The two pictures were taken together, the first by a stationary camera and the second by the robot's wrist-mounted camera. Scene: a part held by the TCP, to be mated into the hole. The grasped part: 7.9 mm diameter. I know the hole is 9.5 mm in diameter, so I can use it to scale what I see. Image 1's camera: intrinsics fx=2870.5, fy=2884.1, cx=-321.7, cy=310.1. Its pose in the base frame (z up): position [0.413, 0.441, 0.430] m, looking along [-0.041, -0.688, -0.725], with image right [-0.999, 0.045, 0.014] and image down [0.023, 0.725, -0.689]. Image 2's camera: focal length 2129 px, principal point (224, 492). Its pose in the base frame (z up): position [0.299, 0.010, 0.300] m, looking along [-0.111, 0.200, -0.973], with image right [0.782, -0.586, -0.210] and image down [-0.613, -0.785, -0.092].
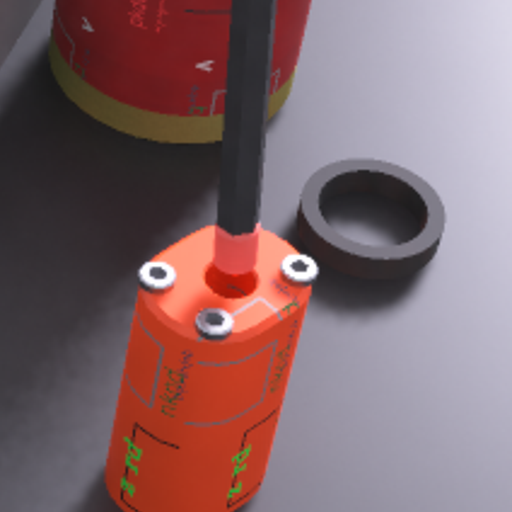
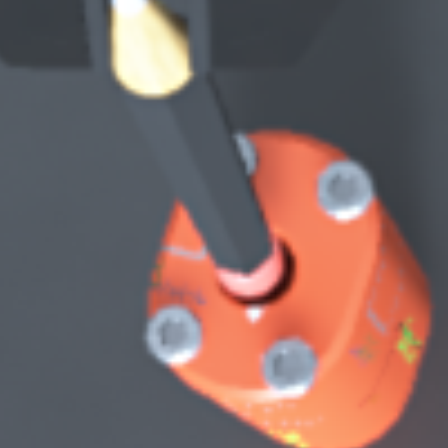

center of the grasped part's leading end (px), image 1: (234, 263)
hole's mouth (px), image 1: (230, 278)
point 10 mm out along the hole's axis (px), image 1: (239, 239)
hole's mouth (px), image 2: (255, 266)
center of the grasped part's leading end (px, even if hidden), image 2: (249, 263)
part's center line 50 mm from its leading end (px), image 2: (201, 157)
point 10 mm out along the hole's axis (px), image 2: (238, 249)
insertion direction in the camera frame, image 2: [0.21, 0.09, 0.97]
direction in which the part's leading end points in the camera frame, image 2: [0.10, 0.09, 0.99]
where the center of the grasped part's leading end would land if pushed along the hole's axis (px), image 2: (255, 269)
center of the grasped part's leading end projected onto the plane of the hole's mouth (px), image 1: (231, 277)

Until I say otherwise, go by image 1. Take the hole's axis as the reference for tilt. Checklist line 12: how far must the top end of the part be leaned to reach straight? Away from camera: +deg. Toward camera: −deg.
-2°

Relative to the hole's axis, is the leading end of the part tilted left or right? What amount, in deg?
right, 6°

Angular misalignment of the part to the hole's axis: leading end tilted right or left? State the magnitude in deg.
right, 6°

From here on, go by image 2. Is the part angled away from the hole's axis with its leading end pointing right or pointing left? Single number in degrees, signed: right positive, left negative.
-6

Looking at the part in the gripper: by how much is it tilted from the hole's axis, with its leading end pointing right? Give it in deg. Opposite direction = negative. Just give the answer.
-6
